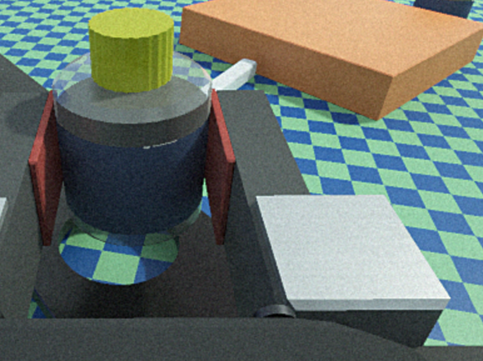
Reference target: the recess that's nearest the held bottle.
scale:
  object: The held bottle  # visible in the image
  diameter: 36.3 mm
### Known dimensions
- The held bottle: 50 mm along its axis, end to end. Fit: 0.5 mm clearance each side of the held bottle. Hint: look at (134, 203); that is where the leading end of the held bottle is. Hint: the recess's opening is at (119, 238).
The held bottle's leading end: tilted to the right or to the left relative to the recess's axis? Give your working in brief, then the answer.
Leading end at (134, 203)
50 mm back along its center line: (131, 23)
If it were straight, that would be at (143, 20)
The difference has a component of 12.3 px to the left
At about 4.7 px/mm, that's 12.3 / 4.7 = 2.6 mm
Its tail end leans asin(2.6 / 50) = 3° that way, so its leading end points to the right
Answer: Right

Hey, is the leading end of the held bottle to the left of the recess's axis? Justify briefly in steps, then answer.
Leading end at (134, 203), recess at (119, 238)
Gap along the axis ≈ 20.3 mm
Pushed straight in, it lands at (131, 257)
Its miss has a component of 13.2 px to the right
Scale that way ≈ 3.32 px/mm
Offset = 13.2 / 3.32 = 4.0 mm
Answer: No

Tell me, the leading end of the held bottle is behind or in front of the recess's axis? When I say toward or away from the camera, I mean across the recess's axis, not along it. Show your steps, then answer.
Leading end at (134, 203), recess at (119, 238)
Gap along the axis ≈ 20.3 mm
Pushed straight in, it lands at (131, 257)
Its miss has a component of 18.2 px toward the viewer
Scale that way ≈ 2.31 px/mm
Offset = 18.2 / 2.31 = 7.9 mm
Answer: In front

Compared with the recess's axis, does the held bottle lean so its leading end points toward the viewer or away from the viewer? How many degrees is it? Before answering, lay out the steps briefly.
If it were straight, the held bottle would be seen about 52° from end-on
It's seen about 49° from end-on
Its tail end leans 52 - 49 = 3° toward the viewer, so its leading end points away from the viewer
Answer: 3° away

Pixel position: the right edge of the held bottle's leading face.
(193, 203)

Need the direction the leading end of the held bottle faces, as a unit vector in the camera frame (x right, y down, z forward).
[0.02, 0.81, 0.59]

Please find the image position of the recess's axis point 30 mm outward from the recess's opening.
(121, 157)

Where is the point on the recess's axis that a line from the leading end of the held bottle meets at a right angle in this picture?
(120, 185)
